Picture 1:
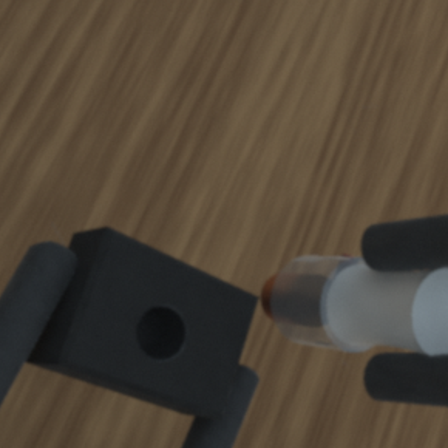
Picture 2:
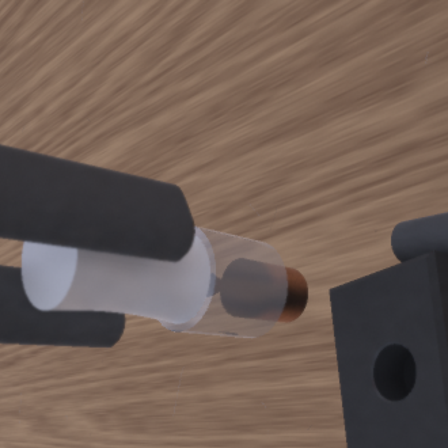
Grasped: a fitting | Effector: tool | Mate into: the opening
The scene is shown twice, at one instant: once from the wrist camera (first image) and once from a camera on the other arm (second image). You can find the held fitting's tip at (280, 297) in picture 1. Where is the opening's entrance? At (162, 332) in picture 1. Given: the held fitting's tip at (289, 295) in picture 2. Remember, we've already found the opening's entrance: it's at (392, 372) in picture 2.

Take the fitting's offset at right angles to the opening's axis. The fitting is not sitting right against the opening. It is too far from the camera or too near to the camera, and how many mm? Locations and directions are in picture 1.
Too far from the camera, by 20.1 mm.

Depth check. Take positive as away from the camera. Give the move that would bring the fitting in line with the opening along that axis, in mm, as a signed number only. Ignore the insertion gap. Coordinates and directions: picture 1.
-20.1

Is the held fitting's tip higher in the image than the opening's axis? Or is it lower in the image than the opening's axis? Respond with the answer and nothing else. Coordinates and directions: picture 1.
higher

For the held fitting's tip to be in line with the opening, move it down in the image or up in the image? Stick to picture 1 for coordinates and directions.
down

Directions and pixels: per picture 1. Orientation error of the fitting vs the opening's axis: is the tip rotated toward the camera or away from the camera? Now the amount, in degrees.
1.7° away

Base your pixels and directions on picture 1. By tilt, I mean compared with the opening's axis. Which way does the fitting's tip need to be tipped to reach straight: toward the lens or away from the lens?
Toward the lens, by 1.7°.

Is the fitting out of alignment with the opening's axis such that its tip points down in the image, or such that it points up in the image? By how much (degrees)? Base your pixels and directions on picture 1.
4.8° up

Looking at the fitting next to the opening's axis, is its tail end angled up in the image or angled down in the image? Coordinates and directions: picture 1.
down
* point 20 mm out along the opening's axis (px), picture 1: (220, 333)
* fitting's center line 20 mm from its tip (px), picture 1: (344, 303)
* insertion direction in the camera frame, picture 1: [-0.68, 0.02, 0.73]
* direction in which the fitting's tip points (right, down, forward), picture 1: [-0.66, -0.06, 0.75]
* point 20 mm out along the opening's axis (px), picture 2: (307, 370)
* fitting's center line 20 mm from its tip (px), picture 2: (200, 281)
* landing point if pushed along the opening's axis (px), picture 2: (331, 300)
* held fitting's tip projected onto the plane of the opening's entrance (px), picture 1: (250, 298)

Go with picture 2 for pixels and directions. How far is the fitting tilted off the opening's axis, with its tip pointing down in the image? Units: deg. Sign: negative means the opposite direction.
1.5

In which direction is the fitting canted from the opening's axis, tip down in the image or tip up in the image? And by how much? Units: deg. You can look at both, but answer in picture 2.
1.5° down
